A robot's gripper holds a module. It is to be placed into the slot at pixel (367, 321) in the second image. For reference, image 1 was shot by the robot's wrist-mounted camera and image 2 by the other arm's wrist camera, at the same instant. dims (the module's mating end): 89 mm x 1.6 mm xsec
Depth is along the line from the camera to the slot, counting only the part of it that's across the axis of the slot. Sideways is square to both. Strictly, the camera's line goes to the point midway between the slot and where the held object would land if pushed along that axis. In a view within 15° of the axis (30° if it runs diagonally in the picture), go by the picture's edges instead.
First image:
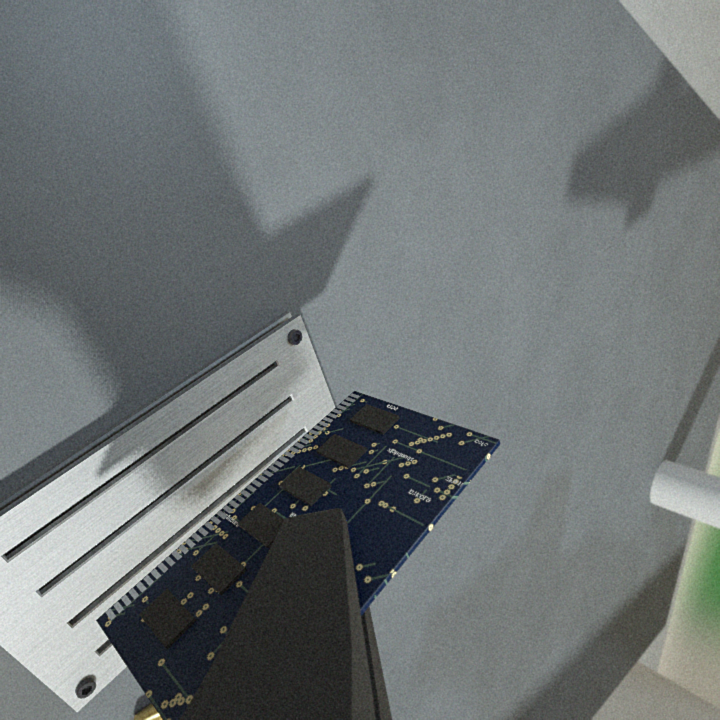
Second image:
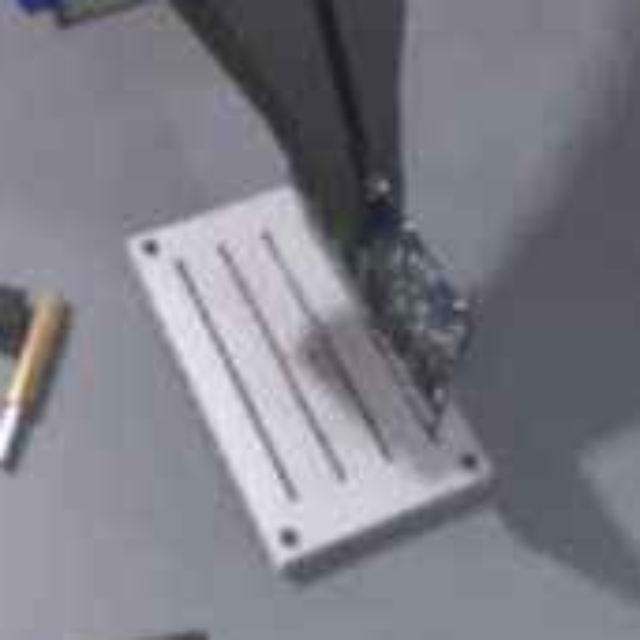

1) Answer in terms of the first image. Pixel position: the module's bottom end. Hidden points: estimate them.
[246, 488]
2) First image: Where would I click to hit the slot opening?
[161, 446]
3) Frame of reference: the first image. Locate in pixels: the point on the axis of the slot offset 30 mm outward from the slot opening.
[212, 485]
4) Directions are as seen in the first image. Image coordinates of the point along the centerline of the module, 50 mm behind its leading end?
[378, 574]
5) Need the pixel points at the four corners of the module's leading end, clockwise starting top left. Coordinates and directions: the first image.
[104, 612], [349, 394], [350, 398], [107, 615]
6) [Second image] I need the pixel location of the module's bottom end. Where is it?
[357, 299]
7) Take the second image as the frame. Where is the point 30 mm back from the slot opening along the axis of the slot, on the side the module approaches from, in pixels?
[375, 264]
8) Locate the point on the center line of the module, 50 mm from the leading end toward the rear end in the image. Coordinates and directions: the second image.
[377, 187]
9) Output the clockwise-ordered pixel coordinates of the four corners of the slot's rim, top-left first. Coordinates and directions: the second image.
[305, 220], [310, 218], [437, 435], [430, 438]
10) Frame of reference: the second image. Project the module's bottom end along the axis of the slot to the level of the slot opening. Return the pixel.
[350, 351]
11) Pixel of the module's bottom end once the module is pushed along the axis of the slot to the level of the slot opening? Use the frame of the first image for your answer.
[197, 453]
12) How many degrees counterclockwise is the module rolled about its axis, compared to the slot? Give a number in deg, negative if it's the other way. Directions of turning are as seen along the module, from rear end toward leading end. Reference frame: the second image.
1
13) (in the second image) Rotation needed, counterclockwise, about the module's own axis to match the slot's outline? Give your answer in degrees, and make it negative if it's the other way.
-1
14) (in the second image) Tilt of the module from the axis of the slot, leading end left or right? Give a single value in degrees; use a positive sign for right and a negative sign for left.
-2
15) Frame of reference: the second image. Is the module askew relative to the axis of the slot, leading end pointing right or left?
Left
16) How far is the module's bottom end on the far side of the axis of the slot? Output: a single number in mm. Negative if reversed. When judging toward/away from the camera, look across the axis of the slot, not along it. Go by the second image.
-11.6
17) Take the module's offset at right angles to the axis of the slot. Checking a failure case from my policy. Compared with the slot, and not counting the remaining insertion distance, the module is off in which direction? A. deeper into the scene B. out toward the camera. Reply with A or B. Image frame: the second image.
B
